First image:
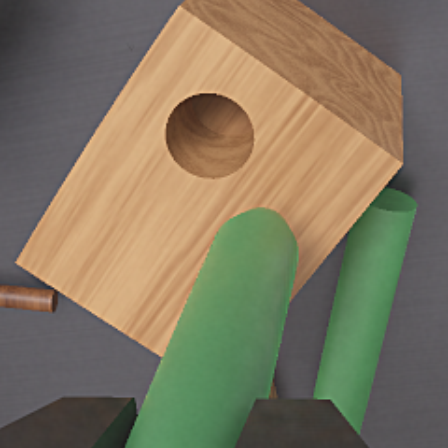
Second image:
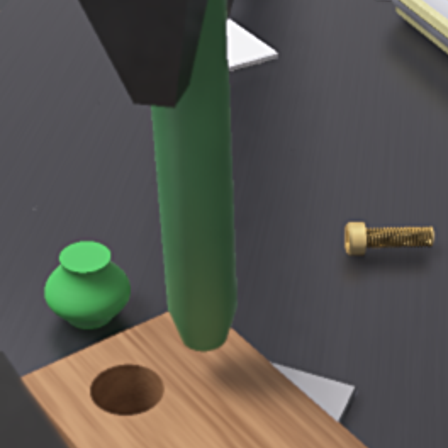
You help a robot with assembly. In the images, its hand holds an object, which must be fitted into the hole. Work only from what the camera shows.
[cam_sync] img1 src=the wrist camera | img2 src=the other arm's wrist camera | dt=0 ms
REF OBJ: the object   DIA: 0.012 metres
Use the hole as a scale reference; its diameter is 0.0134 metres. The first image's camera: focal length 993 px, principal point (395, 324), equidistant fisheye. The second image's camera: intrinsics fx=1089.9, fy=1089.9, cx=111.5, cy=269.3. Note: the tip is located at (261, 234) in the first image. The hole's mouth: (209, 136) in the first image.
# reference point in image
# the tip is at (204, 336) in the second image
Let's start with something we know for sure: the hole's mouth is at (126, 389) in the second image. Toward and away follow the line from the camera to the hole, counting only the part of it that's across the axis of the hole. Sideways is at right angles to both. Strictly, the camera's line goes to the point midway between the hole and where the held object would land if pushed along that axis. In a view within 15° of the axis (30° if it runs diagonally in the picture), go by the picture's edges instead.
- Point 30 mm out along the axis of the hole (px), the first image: (166, 216)
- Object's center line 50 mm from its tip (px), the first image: (201, 421)
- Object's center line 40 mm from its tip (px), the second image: (192, 138)
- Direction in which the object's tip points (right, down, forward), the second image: [0.10, 0.80, 0.59]
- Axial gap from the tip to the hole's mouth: 8.7 mm
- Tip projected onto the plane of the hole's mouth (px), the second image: (204, 373)
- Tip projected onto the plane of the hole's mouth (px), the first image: (268, 210)
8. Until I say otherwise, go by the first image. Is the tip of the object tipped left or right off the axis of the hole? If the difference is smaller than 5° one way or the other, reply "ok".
ok
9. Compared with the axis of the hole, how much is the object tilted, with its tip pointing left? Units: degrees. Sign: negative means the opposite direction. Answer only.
-1
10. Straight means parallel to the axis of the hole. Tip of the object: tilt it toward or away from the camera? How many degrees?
Toward, 3°
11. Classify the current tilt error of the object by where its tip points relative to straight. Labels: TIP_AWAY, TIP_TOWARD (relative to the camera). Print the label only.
TIP_AWAY
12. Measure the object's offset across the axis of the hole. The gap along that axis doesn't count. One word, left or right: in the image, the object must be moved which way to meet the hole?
left
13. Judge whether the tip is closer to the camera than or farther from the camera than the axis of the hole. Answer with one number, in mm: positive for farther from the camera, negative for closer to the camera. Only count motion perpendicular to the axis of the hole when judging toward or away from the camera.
7.5
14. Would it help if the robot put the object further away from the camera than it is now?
No
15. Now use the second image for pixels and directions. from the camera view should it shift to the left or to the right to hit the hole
to the left
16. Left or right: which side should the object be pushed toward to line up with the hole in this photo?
left
